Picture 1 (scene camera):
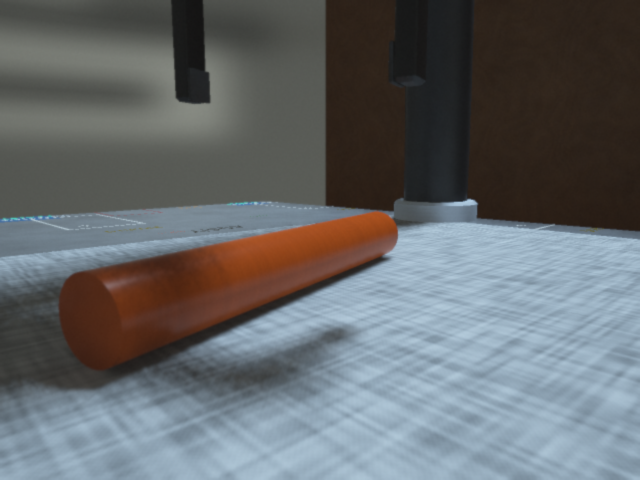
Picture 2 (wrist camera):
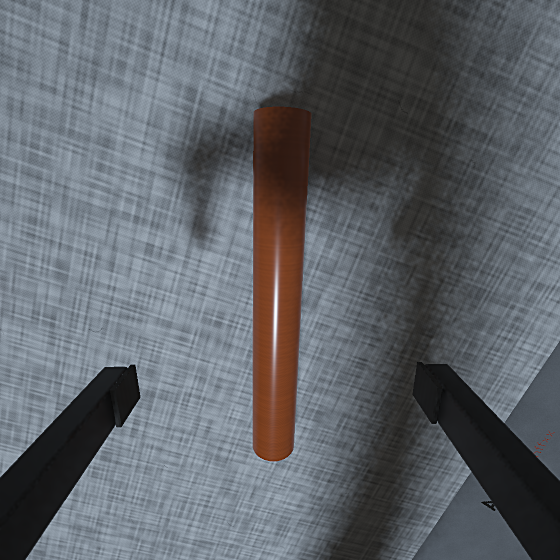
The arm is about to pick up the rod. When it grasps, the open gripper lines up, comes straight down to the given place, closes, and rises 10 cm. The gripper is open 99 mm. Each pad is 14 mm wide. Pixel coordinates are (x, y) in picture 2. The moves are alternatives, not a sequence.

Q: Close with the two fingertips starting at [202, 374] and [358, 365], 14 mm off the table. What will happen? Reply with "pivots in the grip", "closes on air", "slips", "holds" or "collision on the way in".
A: holds

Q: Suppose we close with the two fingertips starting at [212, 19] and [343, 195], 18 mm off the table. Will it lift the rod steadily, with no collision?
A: No

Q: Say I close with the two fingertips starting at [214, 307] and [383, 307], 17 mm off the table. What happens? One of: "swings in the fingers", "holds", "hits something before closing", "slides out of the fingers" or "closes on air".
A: holds

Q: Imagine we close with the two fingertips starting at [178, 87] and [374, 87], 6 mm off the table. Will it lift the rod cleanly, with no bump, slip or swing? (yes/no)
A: no

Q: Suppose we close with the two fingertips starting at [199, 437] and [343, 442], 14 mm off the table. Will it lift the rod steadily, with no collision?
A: Yes.

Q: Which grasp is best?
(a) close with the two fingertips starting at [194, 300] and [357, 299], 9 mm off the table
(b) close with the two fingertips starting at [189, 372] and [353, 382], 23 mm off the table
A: (a)

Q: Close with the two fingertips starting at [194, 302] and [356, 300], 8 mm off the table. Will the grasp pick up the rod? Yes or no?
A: Yes

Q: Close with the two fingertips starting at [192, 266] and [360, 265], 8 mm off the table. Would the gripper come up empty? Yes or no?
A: No
